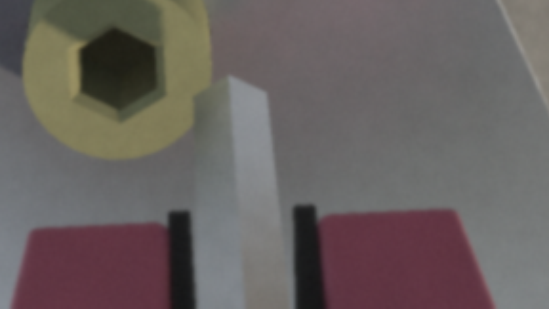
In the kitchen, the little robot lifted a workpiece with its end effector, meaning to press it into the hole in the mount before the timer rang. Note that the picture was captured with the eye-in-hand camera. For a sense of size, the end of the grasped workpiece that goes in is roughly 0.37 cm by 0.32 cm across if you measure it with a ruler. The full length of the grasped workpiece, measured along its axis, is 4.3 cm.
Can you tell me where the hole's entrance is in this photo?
(117, 72)
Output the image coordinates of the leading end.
(230, 111)
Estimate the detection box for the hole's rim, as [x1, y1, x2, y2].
[76, 32, 157, 112]
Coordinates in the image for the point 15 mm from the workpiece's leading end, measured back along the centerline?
(242, 280)
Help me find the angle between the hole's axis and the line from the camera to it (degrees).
23°
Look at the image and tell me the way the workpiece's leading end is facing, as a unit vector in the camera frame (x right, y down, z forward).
[0.00, -0.26, 0.97]
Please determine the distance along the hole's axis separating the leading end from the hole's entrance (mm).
3 mm
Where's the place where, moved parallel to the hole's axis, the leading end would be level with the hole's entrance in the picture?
(228, 84)
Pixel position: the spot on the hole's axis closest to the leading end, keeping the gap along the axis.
(115, 99)
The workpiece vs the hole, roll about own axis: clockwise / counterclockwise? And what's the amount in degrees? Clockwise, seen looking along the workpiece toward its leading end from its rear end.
0°
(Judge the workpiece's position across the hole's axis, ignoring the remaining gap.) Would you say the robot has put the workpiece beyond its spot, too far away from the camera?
Yes
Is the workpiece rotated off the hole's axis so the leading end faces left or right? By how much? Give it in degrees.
0°
